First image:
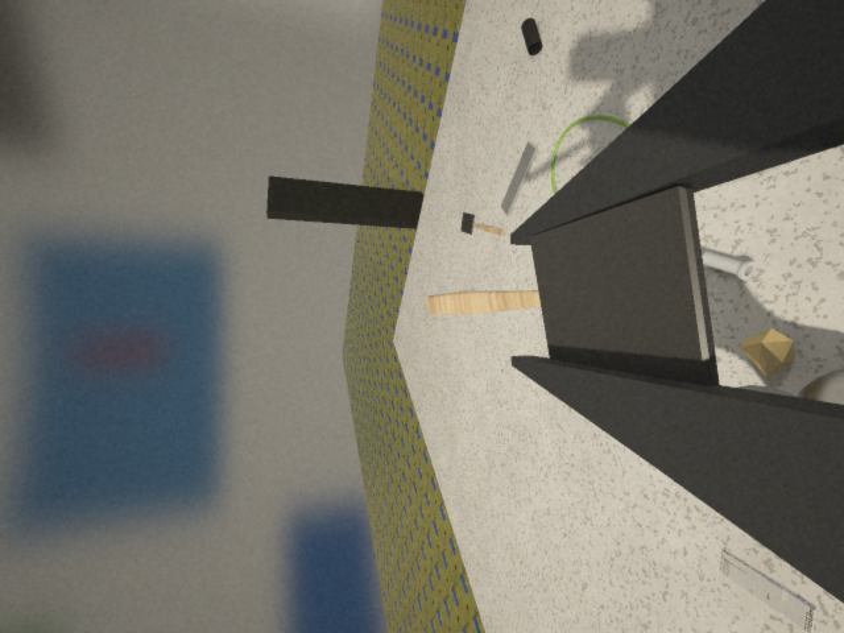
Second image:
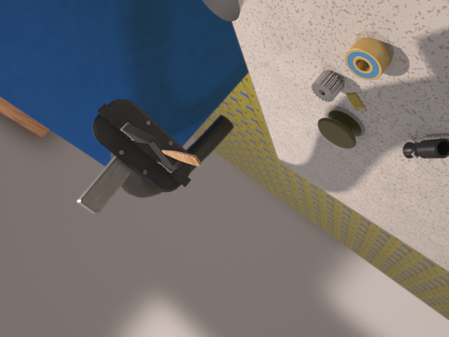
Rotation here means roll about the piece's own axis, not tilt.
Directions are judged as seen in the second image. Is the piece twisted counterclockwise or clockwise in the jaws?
Clockwise
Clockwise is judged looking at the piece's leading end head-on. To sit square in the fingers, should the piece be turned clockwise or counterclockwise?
Counterclockwise
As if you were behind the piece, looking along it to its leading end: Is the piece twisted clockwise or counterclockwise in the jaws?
Counterclockwise
